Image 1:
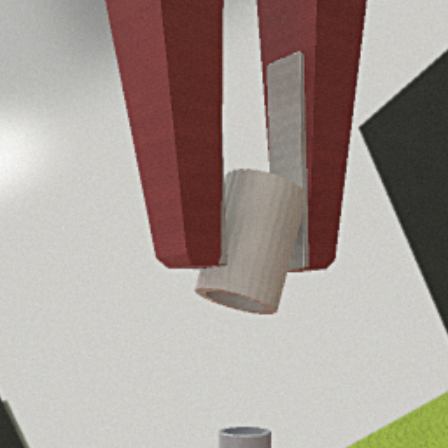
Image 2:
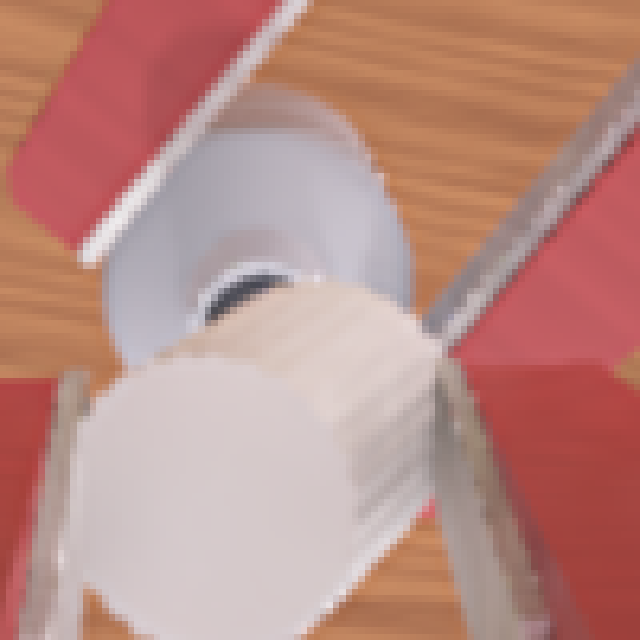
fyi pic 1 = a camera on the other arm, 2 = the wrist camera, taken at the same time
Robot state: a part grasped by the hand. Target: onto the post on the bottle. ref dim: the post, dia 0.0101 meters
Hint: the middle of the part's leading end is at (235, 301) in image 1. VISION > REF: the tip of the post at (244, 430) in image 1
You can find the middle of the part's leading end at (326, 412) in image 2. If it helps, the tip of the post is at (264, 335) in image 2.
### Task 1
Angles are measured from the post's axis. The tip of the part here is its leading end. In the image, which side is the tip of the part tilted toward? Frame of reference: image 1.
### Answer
Left
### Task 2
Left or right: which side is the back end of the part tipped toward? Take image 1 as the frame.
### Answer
Right
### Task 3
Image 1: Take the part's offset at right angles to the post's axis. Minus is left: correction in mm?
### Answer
1.8 mm
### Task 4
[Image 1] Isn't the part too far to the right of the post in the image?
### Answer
No
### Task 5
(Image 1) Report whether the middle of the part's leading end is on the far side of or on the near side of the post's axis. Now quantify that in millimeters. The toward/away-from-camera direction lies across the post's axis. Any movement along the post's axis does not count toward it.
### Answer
2.5 mm to the near side
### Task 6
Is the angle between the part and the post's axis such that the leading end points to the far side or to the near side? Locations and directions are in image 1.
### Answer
near side
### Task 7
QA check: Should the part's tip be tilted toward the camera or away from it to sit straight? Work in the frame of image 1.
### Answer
The tip should be tilted 12° away from the camera.
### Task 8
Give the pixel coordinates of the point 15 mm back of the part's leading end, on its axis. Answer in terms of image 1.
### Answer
(256, 222)
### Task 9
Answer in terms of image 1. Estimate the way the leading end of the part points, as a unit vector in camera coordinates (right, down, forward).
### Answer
[-0.25, 0.97, -0.04]
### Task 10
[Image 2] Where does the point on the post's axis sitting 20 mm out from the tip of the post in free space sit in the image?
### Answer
(272, 408)
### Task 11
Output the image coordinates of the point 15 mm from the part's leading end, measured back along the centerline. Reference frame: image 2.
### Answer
(247, 476)
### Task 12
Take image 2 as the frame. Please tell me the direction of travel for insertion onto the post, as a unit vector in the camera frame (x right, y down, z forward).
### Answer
[-0.02, -0.14, 0.99]
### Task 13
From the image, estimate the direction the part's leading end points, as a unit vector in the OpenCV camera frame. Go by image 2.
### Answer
[0.30, -0.12, 0.95]
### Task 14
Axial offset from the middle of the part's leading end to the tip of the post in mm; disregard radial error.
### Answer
24.1 mm
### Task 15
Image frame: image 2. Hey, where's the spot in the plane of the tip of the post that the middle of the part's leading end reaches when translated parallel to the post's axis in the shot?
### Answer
(308, 323)
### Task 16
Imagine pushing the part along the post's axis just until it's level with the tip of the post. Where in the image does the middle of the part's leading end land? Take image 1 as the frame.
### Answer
(235, 433)
